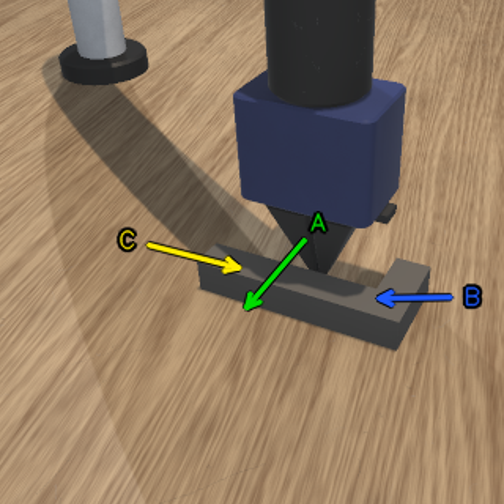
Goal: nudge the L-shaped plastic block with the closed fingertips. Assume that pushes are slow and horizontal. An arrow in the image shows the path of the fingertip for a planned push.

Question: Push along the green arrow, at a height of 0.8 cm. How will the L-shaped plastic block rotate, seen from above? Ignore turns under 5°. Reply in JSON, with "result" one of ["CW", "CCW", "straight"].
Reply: {"result": "CCW"}
